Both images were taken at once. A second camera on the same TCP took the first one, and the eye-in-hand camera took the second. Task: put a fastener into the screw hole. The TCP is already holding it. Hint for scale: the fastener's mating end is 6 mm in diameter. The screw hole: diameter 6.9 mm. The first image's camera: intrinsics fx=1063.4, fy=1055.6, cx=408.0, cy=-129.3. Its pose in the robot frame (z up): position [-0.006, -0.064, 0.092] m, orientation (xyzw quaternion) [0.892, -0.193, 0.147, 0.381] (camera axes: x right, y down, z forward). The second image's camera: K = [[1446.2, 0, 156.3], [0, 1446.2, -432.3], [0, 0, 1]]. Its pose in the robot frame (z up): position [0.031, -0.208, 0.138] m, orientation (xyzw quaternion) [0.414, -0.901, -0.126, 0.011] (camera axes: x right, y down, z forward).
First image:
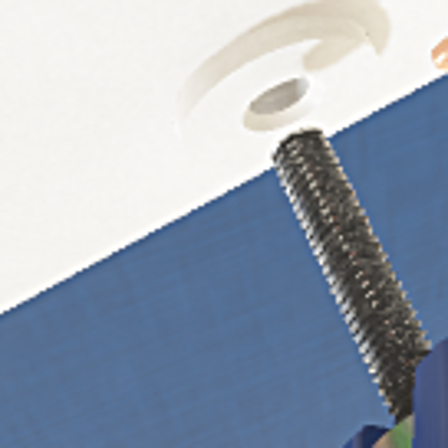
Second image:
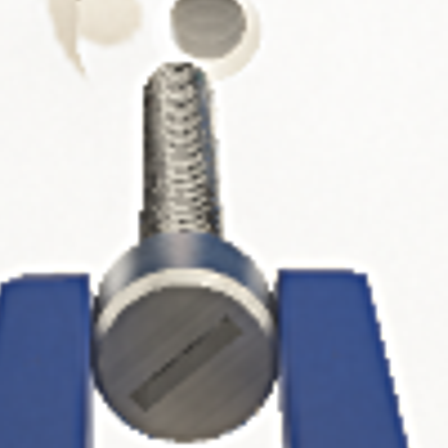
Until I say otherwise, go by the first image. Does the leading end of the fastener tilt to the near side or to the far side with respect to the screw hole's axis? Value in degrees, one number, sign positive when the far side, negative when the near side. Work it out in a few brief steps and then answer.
Leading end at (296, 142)
20 mm back along its center line: (386, 329)
If it were straight, that would be at (380, 331)
The difference has a component of 1.5 px to the far side
At about 3.25 px/mm, that's 1.5 / 3.25 = 0.5 mm
Its rear end leans asin(0.5 / 20) = 1° that way, so its leading end points to the near side
So: -1
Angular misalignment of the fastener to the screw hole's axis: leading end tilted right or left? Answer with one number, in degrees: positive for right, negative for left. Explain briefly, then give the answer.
Leading end at (296, 142)
20 mm back along its center line: (386, 329)
If it were straight, that would be at (380, 331)
The difference has a component of 7.1 px right
At about 11.54 px/mm, that's 7.1 / 11.54 = 0.6 mm
Its rear end leans asin(0.6 / 20) = 2° that way, so its leading end points left
So: -2
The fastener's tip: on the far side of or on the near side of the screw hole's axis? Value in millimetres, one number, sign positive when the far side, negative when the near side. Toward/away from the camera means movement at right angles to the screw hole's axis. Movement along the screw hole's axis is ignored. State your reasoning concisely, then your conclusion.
The first image: leading end at (296, 142), screw hole at (284, 105)
The second image: leading end at (178, 93), screw hole at (207, 30)
Let g be the gap along the axis, d the offset away from the first image's camera, and s the offset to the right in the first image
s ≈ -0.4 mm
In the first image it looks 3.8 mm out along the axis: 0.88 g + 0.47 d = 3.8
In the second image it looks -2.6 mm across the axis (right is positive): 0.85 d - 0.53 s = -2.6
Solving: g = 6.1 mm, d = -3.3 mm
So: -3.3
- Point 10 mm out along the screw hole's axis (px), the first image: (320, 186)
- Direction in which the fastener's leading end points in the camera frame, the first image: [-0.46, -0.69, 0.56]
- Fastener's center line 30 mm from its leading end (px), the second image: (184, 335)
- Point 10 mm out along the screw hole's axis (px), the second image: (210, 92)
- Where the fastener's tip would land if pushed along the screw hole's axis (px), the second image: (177, 55)
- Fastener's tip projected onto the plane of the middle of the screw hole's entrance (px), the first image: (274, 93)
